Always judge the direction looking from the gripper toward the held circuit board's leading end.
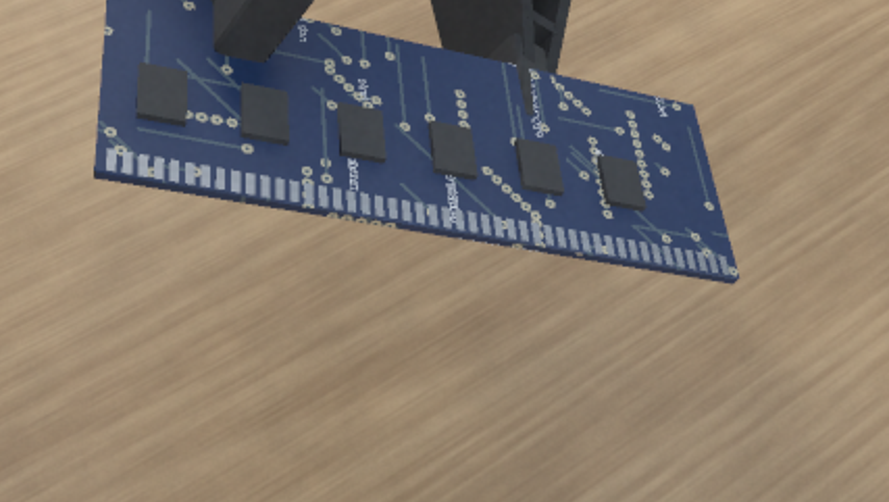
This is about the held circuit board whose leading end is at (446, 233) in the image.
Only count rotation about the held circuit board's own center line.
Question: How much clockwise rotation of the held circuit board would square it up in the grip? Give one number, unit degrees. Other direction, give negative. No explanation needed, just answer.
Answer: -18

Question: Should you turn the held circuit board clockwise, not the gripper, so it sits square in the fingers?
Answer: No
